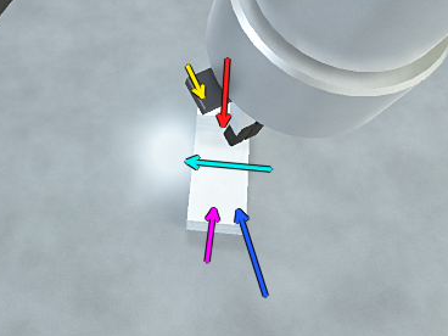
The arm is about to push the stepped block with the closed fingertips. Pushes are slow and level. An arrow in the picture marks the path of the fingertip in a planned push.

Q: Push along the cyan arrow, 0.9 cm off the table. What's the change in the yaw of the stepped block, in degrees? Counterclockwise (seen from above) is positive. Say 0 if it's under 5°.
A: -52
